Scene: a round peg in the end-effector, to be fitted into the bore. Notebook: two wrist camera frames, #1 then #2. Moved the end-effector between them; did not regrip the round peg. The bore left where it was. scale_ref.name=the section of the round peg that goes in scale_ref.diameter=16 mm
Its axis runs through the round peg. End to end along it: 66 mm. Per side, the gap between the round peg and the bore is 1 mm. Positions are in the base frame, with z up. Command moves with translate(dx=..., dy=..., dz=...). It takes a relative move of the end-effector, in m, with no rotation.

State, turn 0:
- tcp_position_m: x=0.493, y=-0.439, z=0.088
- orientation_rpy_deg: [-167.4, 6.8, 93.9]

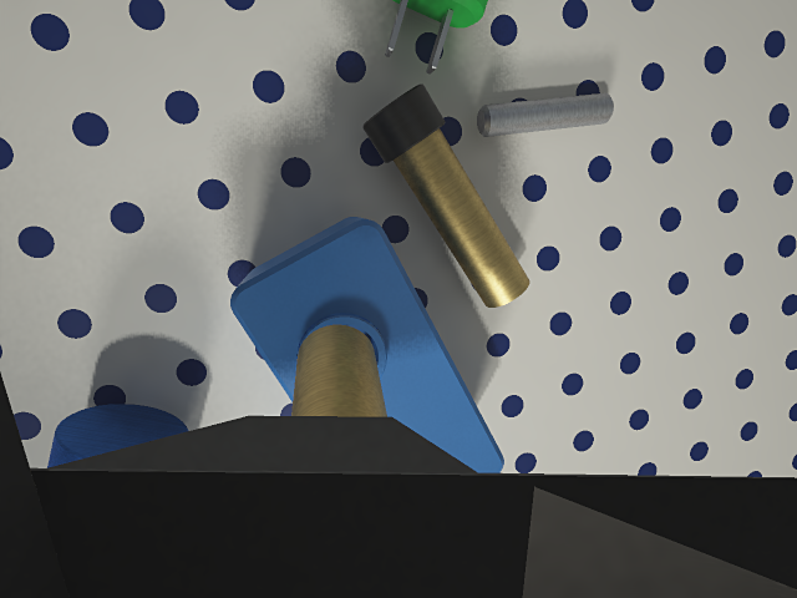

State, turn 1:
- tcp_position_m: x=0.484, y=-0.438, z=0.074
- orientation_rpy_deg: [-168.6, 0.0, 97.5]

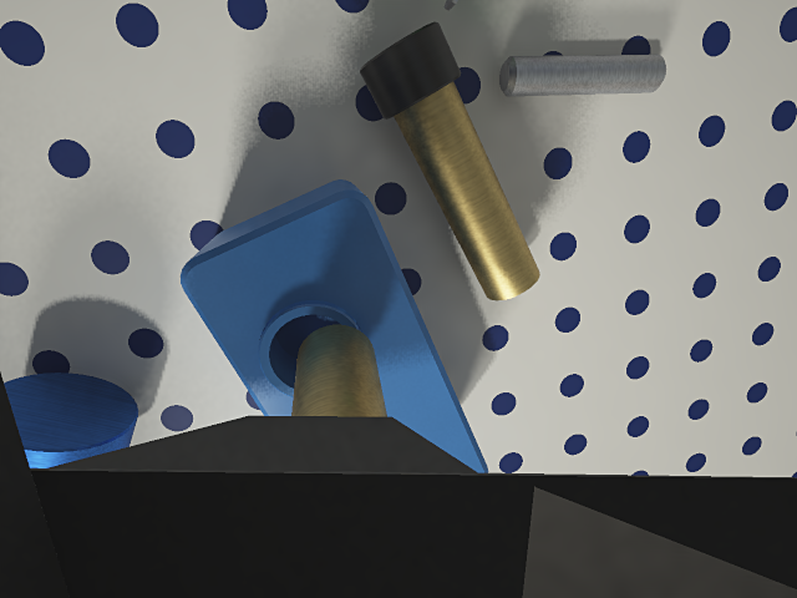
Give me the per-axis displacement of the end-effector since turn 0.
x=-0.009, y=0.001, z=-0.014
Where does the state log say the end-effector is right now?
x=0.484, y=-0.438, z=0.074
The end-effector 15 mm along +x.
translate(dx=0.015, dy=0.000, dz=0.000)
